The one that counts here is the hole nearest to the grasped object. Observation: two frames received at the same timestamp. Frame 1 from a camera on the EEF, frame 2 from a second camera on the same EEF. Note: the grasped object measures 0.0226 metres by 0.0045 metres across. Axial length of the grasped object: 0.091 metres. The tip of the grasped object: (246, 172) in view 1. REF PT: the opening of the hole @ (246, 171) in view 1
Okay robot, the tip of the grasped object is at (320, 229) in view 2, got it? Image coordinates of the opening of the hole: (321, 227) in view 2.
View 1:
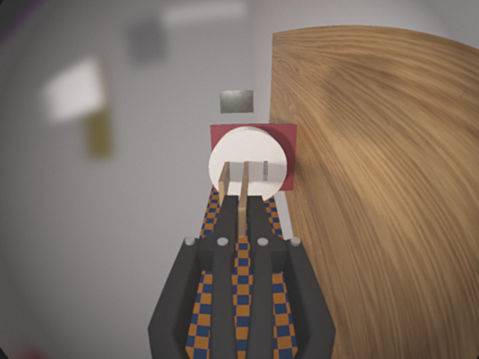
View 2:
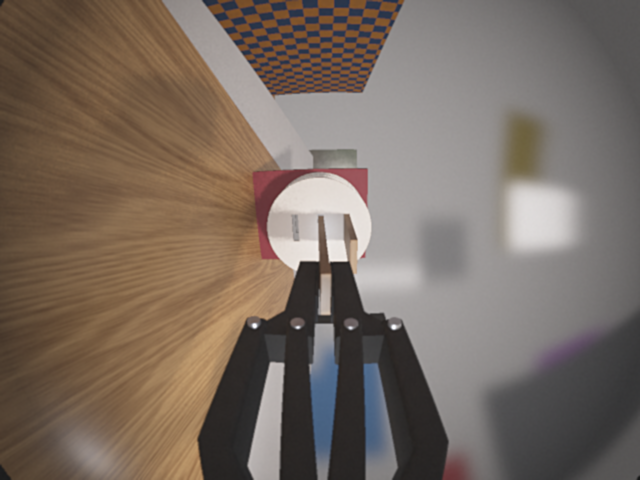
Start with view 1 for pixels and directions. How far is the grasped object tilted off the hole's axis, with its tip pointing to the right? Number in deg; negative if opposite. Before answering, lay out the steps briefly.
Tip at (246, 172)
50 mm back along its center line: (244, 193)
If it were straight, that would be at (247, 193)
The difference has a component of 2.8 px to the left
At about 1.25 px/mm, that's 2.8 / 1.25 = 2.2 mm
Its back end leans asin(2.2 / 50) = 3° that way, so its tip points to the right
So: +3

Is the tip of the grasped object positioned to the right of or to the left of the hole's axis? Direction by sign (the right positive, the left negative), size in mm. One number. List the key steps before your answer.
Tip at (246, 172), hole at (246, 171)
Gap along the axis ≈ 2.8 mm
Pushed straight in, it lands at (246, 171)
Its miss has a component of 0.2 px to the right
Scale that way ≈ 0.94 px/mm
Offset = 0.2 / 0.94 = 0.2 mm
So: +0.2

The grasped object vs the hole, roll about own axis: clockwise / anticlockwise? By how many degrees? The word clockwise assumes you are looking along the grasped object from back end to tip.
2° clockwise

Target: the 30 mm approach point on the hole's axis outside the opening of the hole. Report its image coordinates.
(246, 182)

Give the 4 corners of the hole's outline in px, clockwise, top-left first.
(243, 161), (248, 160), (248, 181), (244, 181)

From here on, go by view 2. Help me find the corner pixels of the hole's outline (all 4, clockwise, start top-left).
(317, 213), (323, 213), (324, 241), (318, 241)

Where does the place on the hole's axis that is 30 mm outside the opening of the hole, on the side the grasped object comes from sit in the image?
(320, 242)

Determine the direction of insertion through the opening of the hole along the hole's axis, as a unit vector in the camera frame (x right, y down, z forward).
[0.01, -0.36, 0.93]

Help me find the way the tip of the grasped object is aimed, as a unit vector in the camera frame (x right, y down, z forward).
[-0.04, -0.35, 0.94]

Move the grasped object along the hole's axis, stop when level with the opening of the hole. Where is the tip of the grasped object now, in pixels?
(320, 228)

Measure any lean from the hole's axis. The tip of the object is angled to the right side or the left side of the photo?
It is angled to the left side.
